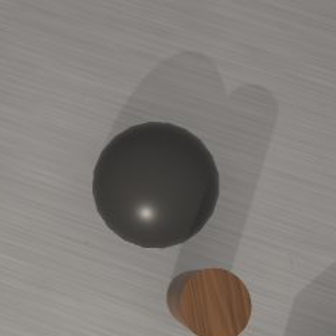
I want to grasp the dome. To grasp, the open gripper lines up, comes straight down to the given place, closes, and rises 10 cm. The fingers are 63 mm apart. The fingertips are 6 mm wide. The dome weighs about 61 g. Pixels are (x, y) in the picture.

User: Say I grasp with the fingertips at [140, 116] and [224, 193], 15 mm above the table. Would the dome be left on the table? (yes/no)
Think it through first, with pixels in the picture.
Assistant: Way in: clear.
The fingers overlap it by 17 mm from their tips.
They meet a corner or a slope.
That's too steep for friction to hold.
Answer: yes
